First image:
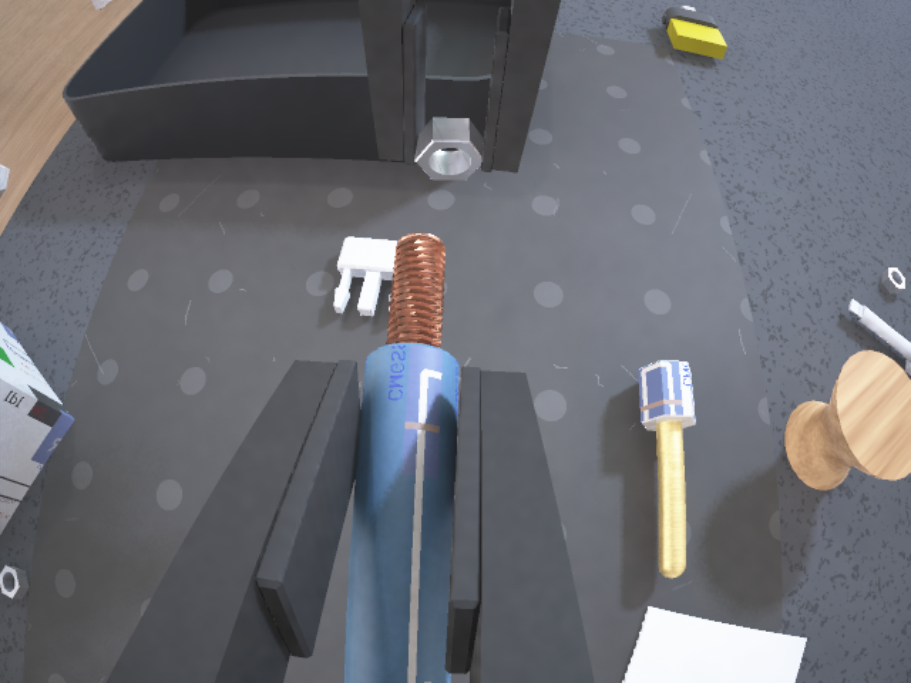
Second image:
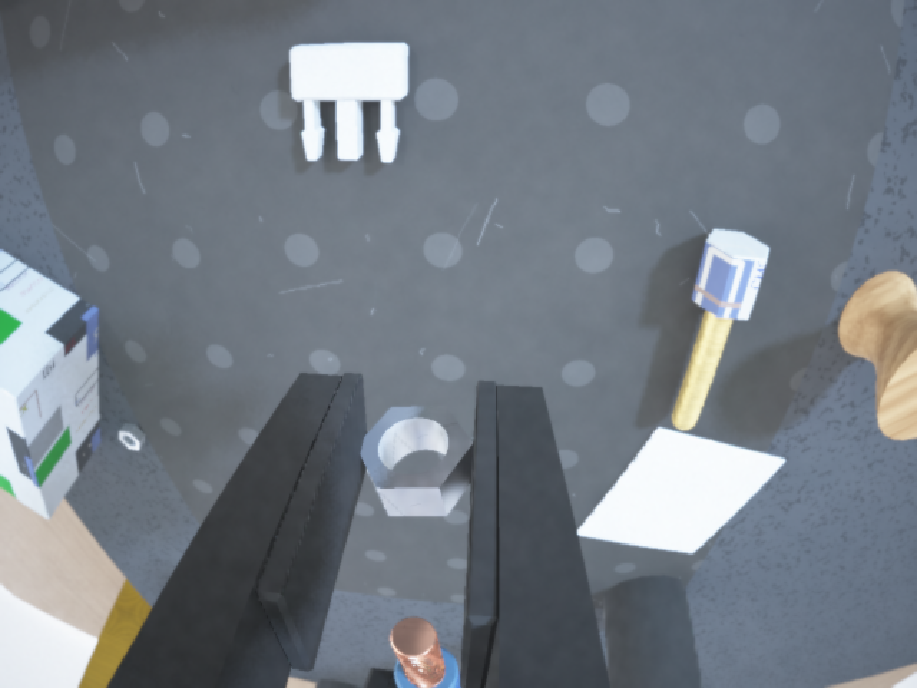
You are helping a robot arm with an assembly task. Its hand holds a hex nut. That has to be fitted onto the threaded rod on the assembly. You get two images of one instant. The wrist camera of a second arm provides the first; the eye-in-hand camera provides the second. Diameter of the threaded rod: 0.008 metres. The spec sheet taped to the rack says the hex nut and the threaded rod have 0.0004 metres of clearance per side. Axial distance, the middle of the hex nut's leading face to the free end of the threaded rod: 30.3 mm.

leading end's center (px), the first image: (450, 161)
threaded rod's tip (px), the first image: (420, 246)
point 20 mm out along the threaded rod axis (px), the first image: (428, 157)
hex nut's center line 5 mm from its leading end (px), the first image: (449, 144)
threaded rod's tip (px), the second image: (413, 636)
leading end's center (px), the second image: (422, 475)
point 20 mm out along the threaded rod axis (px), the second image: (394, 582)
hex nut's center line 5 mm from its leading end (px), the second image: (415, 453)
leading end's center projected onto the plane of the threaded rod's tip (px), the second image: (441, 582)
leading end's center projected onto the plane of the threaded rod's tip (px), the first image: (444, 284)
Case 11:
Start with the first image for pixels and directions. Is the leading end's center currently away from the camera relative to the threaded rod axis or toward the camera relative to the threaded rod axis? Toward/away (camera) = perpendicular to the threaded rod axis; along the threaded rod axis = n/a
away
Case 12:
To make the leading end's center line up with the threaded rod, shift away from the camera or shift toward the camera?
toward
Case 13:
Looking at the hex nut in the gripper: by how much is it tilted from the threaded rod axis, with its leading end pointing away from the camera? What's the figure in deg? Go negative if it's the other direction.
5
